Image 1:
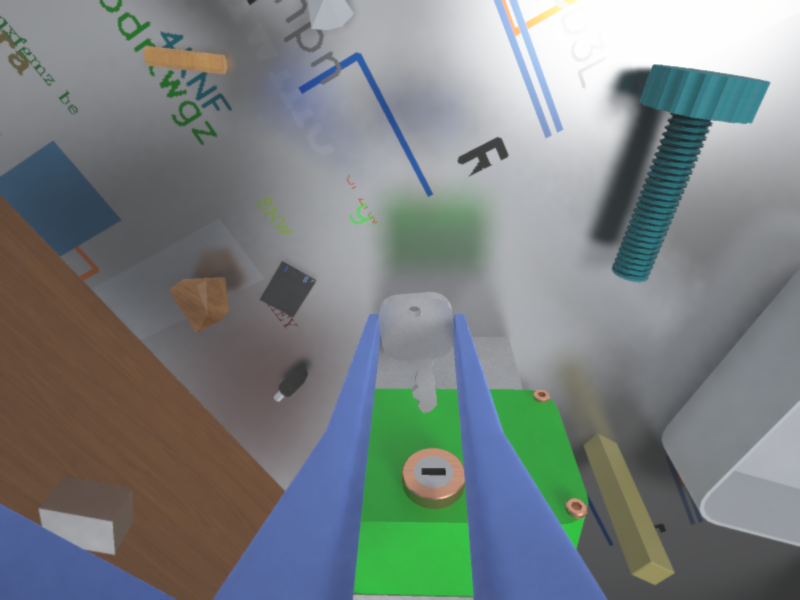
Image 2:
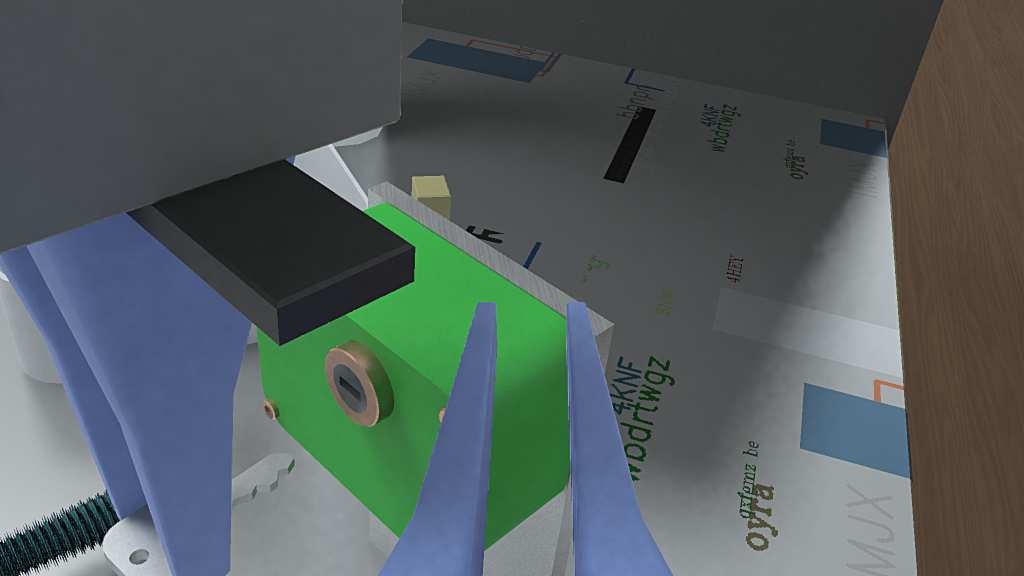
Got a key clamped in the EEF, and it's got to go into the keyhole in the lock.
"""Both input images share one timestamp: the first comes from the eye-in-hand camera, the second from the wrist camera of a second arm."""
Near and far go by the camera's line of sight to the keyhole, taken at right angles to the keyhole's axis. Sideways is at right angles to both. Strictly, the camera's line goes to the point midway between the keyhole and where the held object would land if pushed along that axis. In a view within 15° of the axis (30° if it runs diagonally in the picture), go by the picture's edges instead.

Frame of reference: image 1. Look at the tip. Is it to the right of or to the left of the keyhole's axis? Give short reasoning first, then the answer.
Tip at [426, 409], keyhole at [433, 471]
Gap along the axis ≈ 20.0 mm
Pushed straight in, it lands at [425, 450]
Its miss has a component of 8.1 px left
Scale that way ≈ 2.81 px/mm
Offset = 8.1 / 2.81 = 2.9 mm
Answer: left
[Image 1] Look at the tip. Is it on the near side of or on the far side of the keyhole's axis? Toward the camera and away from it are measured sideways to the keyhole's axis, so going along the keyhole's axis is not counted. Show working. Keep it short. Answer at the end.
Image 1: tip at [426, 409], keyhole at [433, 471]
Image 2: tip at [291, 459], keyhole at [350, 388]
Let g be the gap along the axis, d the offset away from image 1's camera, and s the offset to the right in image 1
s ≈ -2.9 mm
In image 1 it looks 20.1 mm out along the axis: 0.65 g + 0.76 d + 0.01 s = 20.1
In image 2 it looks 20.3 mm out along the axis: 0.9 g + 0.34 d + 0.28 s = 20.3
Solving: g = 19.9 mm, d = 9.5 mm
Answer: far side
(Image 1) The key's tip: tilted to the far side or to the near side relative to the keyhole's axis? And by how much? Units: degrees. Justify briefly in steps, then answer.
If it were straight, the key would be seen about 47° from end-on
It's seen about 47° from end-on
Its tail end leans 47 - 47 = 0°
Answer: 0°
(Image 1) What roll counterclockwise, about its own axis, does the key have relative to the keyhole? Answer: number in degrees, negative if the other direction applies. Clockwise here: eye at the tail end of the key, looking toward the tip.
0
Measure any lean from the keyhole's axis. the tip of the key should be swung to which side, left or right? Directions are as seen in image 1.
left
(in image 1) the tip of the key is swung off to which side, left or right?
right
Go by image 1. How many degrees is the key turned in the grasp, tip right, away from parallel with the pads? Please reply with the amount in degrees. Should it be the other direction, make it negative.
5
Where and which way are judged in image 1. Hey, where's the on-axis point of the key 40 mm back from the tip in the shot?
[414, 311]
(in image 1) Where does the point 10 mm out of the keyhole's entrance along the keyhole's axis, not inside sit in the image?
[434, 451]
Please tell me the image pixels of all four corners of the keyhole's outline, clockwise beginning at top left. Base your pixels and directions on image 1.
[421, 467], [445, 468], [446, 475], [421, 475]
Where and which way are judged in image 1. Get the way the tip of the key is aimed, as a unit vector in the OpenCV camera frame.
[0.11, 0.86, 0.50]
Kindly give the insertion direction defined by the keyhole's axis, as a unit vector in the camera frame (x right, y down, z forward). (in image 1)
[0.02, 0.86, 0.51]
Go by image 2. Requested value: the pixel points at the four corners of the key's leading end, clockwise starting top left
[287, 453], [294, 458], [294, 465], [288, 460]
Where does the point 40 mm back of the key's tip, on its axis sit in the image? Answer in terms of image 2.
[143, 559]
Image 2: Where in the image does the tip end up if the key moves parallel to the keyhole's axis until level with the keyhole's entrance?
[357, 421]
